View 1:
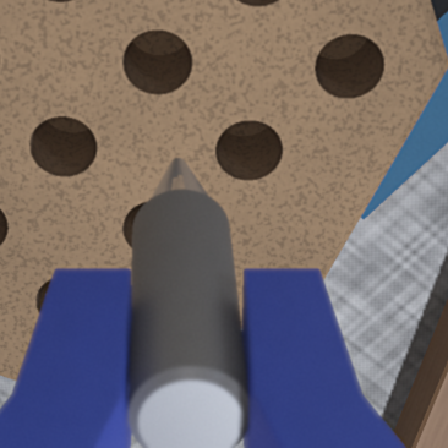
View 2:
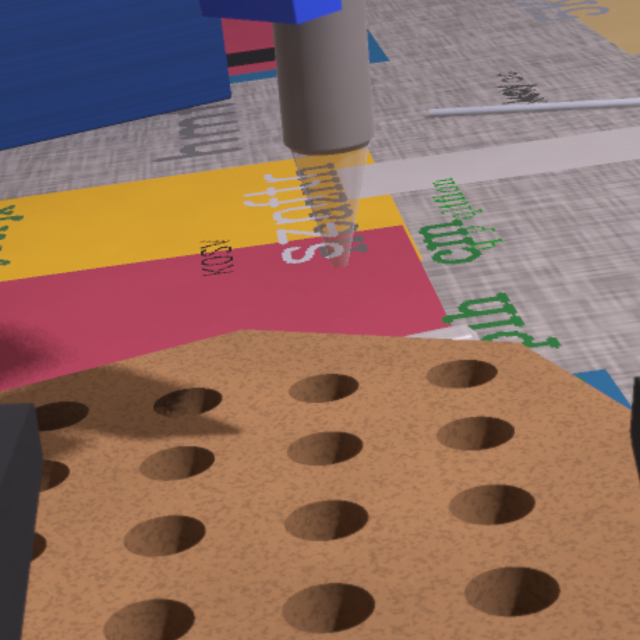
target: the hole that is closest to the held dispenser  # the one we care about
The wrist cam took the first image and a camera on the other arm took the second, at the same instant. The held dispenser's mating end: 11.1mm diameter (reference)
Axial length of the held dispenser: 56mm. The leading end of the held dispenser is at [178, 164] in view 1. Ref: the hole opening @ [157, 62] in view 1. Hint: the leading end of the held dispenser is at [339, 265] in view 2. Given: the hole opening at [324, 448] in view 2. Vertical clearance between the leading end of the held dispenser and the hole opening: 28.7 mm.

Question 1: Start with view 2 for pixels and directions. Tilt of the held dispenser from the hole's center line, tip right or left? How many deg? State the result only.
Left, 1.6°

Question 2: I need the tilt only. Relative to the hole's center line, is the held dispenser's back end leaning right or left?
Right

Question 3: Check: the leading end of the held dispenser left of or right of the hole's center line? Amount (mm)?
Right, 5.3 mm

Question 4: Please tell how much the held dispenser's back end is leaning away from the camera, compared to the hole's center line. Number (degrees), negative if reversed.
0.4
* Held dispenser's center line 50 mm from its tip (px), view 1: [188, 384]
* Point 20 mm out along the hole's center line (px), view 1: [155, 113]
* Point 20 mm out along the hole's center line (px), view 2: [309, 324]
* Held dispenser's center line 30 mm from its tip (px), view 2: [322, 57]
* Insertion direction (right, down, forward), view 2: [0.14, 0.93, 0.34]
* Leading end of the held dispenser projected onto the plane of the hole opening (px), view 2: [360, 445]
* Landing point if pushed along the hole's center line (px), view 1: [178, 85]

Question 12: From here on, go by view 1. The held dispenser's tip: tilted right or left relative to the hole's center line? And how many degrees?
Left, 1.5°
